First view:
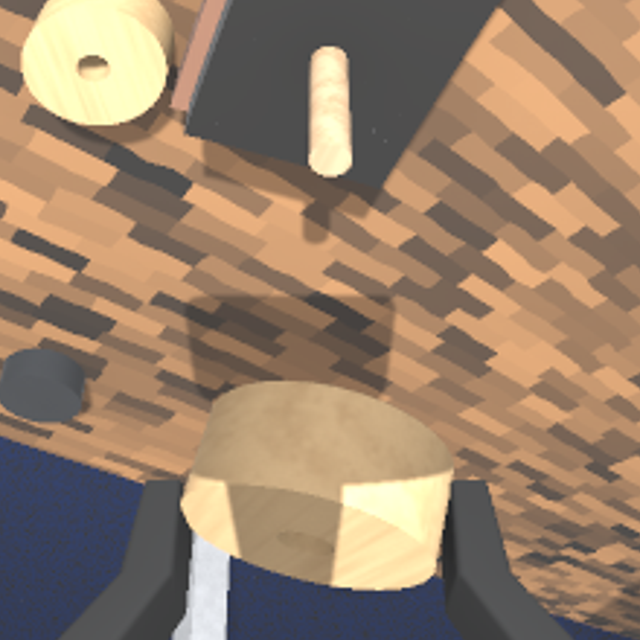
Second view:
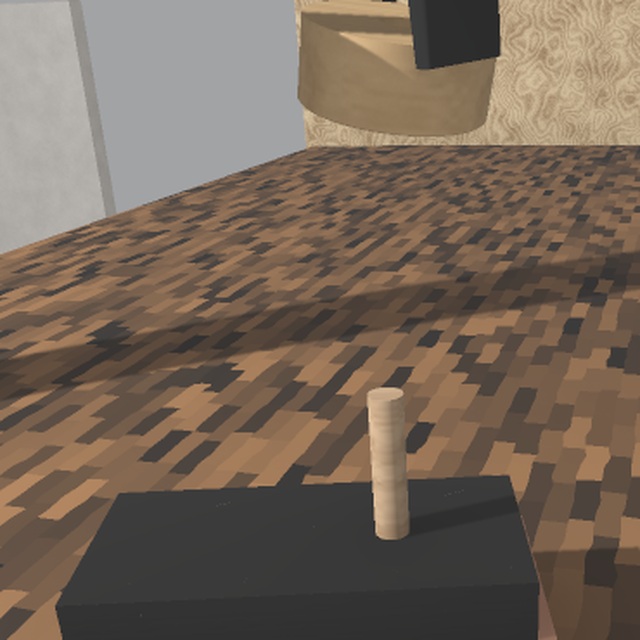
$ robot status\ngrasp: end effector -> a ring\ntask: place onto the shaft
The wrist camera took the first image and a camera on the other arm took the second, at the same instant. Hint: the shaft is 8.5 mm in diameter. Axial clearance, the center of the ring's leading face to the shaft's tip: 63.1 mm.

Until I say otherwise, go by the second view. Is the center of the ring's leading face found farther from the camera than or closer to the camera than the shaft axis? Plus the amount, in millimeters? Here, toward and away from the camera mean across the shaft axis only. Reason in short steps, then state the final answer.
The second view: leading end at (392, 106), shaft at (385, 393)
The first view: leading end at (330, 447), shaft at (330, 160)
Let g be the gap along the axis, d the offset away from the second view's camera, and s the offset to the right in the second view
s ≈ 4.6 mm
In the second view it looks 59.1 mm out along the axis: 0.93 g + 0.37 d = 59.1
In the first view it looks -0.5 mm across the axis (right is positive): 0.93 d - 0.38 s = -0.5
Solving: g = 63.0 mm, d = 1.3 mm
So: farther, 1.3 mm
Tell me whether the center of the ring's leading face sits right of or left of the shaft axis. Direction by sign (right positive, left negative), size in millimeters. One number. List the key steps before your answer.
Leading end at (392, 106), shaft at (385, 393)
Gap along the axis ≈ 63.1 mm
Pushed straight on, it lands at (405, 390)
Its miss has a component of 19.8 px right
Scale that way ≈ 4.28 px/mm
Offset = 19.8 / 4.28 = 4.6 mm
So: 4.6
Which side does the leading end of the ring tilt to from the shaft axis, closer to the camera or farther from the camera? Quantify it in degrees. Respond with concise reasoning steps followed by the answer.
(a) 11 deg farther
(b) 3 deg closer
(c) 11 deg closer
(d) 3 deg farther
If it were straight, the ring would be seen about 86° from end-on
It's seen about 75° from end-on
Its tail end leans 86 - 75 = 11° closer to the camera, so its leading end points farther from the camera
So: a
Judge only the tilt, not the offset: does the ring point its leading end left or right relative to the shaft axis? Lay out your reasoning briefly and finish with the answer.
Leading end at (392, 106)
10 mm back along its center line: (398, 55)
If it were straight, that would be at (390, 53)
The difference has a component of 7.3 px right
At about 4.98 px/mm, that's 7.3 / 4.98 = 1.5 mm
Its tail end leans asin(1.5 / 10) = 9° that way, so its leading end points left
So: left
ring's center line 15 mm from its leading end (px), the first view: (307, 536)
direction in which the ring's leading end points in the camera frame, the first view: [0.23, -0.90, 0.38]
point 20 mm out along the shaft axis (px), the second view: (381, 310)
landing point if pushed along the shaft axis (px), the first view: (328, 178)
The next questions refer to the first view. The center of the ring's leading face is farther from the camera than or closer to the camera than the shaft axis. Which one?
farther
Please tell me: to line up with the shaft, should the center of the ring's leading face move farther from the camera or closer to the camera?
closer
